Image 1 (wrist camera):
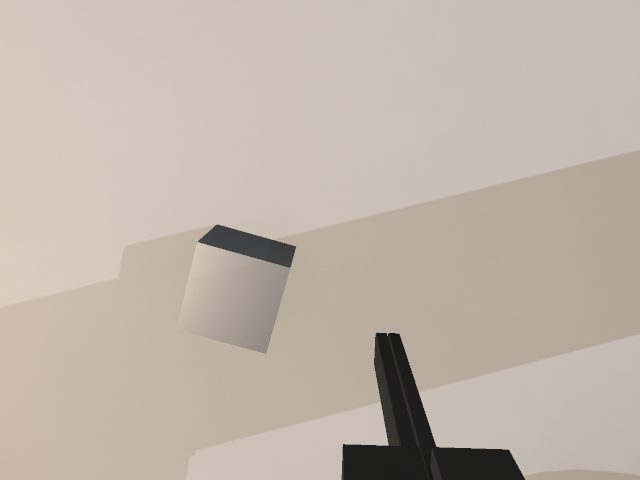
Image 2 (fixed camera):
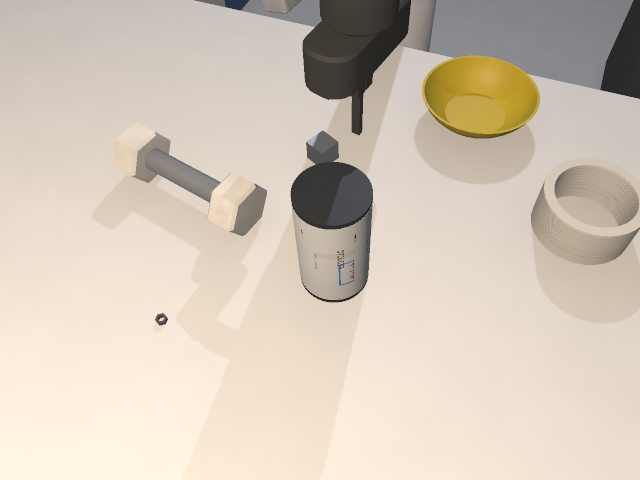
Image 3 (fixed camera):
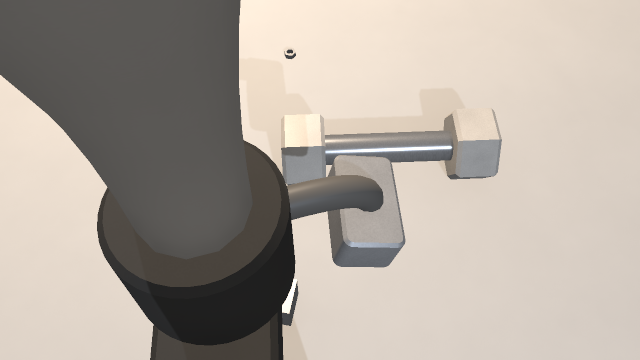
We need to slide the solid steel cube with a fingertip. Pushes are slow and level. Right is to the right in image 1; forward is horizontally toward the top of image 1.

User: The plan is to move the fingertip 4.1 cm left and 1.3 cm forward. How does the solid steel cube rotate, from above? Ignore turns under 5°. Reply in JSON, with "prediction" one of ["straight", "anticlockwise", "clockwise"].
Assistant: {"prediction": "clockwise"}

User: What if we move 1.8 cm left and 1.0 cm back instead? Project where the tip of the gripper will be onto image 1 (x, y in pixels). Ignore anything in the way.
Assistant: [324, 378]
